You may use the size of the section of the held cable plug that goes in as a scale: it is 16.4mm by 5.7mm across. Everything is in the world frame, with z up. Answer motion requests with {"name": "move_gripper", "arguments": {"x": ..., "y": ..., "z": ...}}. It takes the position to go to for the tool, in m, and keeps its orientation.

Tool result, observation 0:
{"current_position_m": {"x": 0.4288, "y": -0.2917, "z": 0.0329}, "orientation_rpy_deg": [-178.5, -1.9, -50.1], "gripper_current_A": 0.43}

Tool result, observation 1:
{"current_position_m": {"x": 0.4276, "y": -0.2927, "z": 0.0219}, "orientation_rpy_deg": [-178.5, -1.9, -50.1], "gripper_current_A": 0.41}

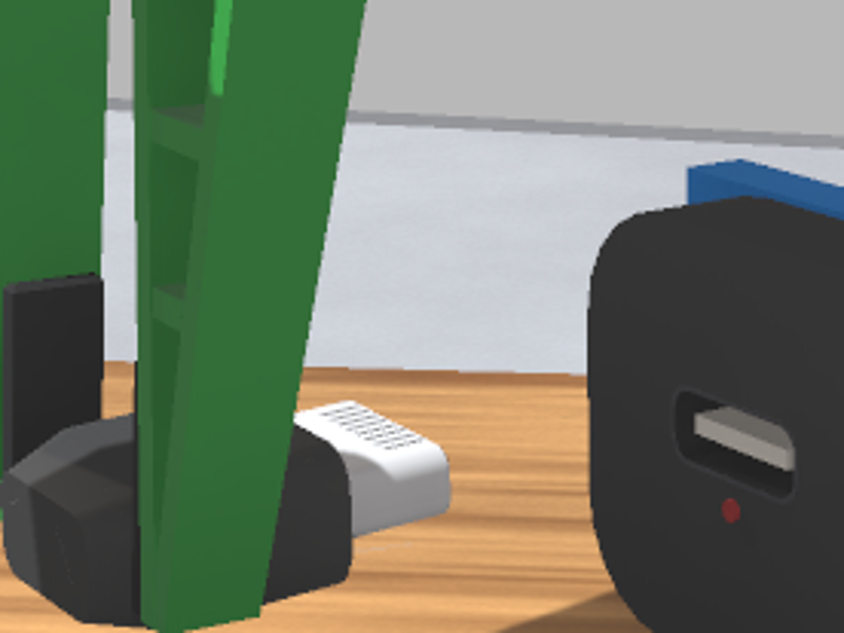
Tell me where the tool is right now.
{"x": 0.4276, "y": -0.2927, "z": 0.0219}

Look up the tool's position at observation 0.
{"x": 0.4288, "y": -0.2917, "z": 0.0329}

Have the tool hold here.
{"name": "move_gripper", "arguments": {"x": 0.4276, "y": -0.2927, "z": 0.0219}}

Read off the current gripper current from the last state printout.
0.41 A
